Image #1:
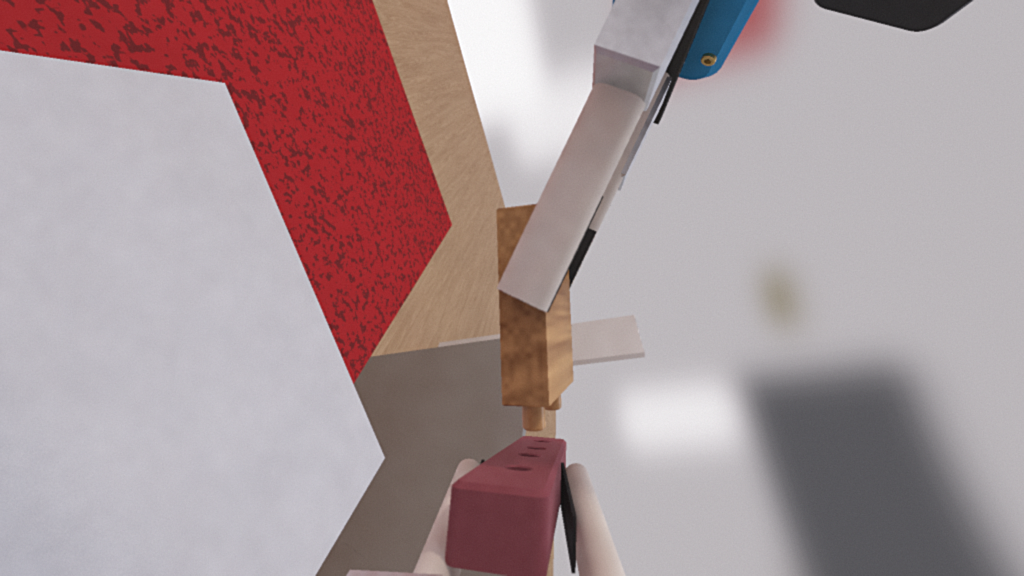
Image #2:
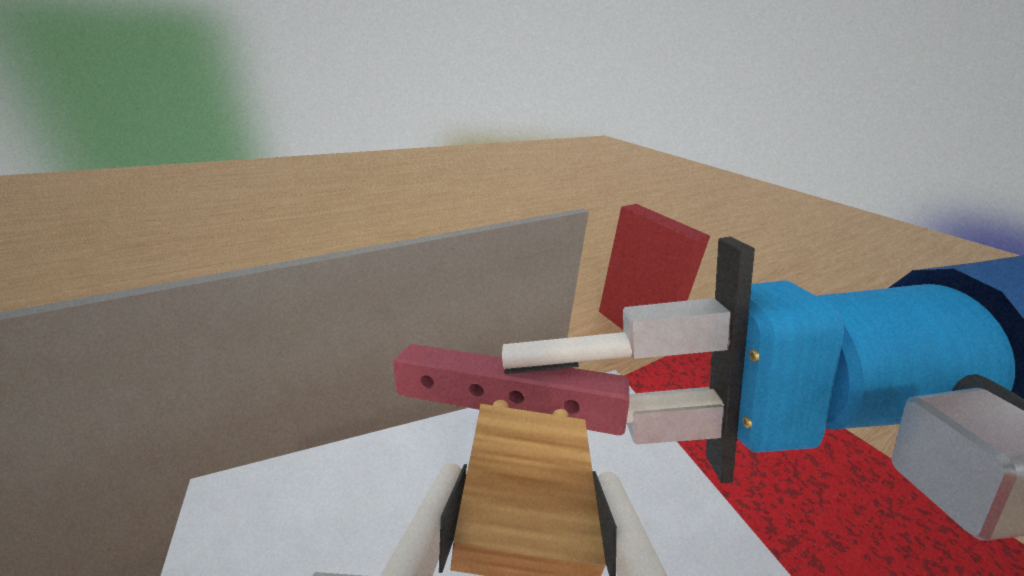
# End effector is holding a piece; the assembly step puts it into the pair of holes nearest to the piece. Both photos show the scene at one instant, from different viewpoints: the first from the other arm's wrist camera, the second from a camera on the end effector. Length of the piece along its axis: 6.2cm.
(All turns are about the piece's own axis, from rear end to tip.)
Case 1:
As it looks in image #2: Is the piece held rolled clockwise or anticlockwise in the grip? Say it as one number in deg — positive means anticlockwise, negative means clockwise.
-7.8
